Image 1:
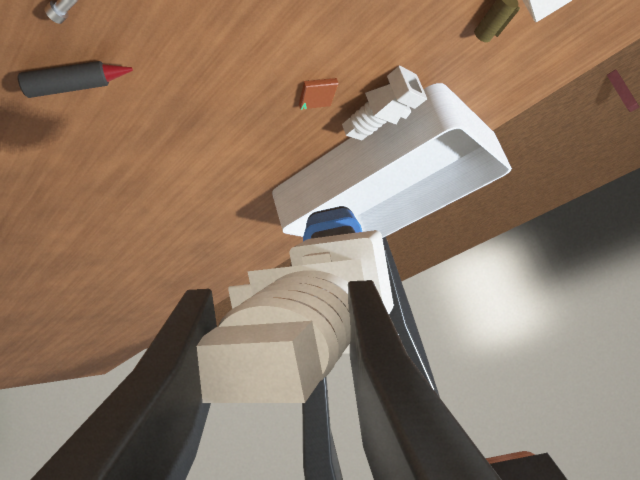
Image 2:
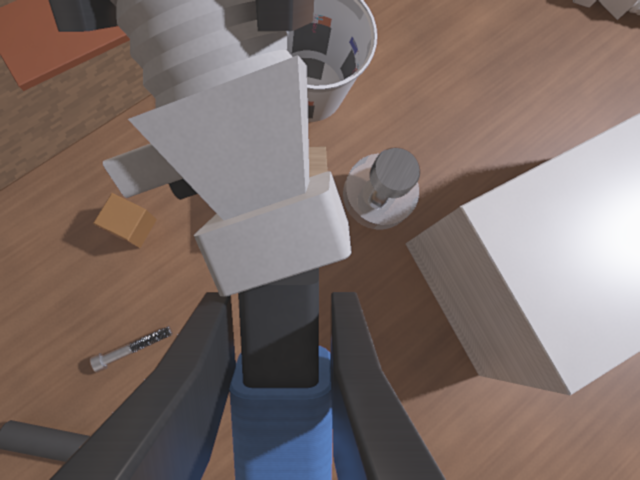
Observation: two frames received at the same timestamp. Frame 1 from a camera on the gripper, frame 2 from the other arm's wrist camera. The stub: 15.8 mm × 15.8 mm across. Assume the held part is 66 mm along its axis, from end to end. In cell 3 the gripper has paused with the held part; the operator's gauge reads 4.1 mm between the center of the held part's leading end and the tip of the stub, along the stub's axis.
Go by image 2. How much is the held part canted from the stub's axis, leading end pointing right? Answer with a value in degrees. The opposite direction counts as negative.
+19

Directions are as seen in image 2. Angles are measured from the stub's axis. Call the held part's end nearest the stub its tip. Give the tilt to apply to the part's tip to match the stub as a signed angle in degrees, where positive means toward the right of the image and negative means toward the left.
-19°

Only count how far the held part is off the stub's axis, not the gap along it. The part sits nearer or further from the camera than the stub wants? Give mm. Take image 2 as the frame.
Nearer, 3.4 mm.

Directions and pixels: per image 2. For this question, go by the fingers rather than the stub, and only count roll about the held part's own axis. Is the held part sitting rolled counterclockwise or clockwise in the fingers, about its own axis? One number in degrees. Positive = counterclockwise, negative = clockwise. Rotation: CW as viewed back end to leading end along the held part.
+8

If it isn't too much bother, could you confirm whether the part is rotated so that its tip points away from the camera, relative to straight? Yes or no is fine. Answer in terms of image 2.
No

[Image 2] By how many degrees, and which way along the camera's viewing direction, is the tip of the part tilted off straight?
2° toward the camera

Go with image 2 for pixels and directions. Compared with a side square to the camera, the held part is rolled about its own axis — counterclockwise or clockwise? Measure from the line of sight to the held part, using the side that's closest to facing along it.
clockwise
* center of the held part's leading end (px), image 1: (348, 274)
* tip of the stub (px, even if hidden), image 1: (337, 262)
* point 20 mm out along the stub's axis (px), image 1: (340, 277)
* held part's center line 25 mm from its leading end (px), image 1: (321, 300)
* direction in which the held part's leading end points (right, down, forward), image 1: [0.33, -0.20, 0.92]
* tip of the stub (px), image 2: (280, 270)
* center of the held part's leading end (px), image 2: (290, 256)
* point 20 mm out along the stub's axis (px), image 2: (277, 172)
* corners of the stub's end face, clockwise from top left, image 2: (247, 257), (319, 257), (318, 285), (235, 285)
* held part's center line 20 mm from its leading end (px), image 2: (253, 159)
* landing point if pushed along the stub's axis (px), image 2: (290, 276)
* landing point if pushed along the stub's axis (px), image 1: (347, 271)

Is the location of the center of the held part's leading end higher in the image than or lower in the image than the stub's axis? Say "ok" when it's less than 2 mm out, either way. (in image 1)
lower

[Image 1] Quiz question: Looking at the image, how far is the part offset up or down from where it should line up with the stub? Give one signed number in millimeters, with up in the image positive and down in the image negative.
-2.7 mm
